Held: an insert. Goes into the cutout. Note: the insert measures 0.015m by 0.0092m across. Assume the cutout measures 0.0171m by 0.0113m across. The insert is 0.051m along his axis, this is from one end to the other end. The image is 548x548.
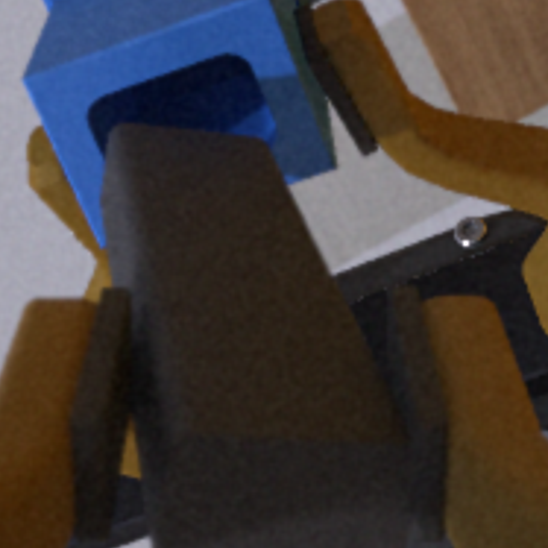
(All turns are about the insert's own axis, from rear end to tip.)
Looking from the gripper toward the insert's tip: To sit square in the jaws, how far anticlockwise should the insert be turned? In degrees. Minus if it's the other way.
10

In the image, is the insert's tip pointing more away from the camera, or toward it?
Away

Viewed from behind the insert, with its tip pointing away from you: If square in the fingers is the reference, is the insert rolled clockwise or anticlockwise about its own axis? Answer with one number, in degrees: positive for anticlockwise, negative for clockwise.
-10

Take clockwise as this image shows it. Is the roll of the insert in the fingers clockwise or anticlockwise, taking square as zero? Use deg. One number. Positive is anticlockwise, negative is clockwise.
-10

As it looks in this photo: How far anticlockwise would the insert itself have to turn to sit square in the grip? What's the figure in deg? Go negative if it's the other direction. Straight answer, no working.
10
